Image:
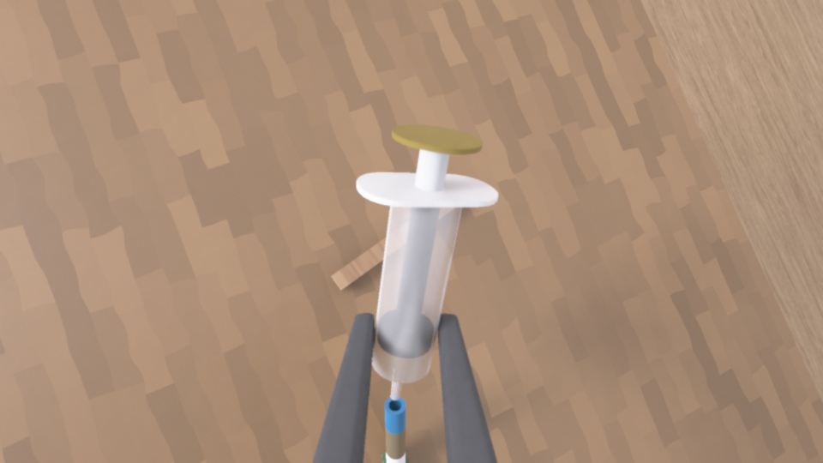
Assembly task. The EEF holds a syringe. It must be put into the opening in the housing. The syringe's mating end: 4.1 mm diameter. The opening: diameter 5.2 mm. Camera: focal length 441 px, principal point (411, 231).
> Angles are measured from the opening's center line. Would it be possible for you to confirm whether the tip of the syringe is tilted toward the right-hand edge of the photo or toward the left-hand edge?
It is tilted toward the left-hand edge.
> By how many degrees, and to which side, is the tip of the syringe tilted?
7.5° to the left
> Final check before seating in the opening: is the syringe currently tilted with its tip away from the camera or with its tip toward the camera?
It is tilted with its tip 7.7° toward the camera.
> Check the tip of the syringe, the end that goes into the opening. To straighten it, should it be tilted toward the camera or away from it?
Away from it
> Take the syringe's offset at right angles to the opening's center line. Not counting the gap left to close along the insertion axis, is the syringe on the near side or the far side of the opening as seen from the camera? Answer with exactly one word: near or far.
near
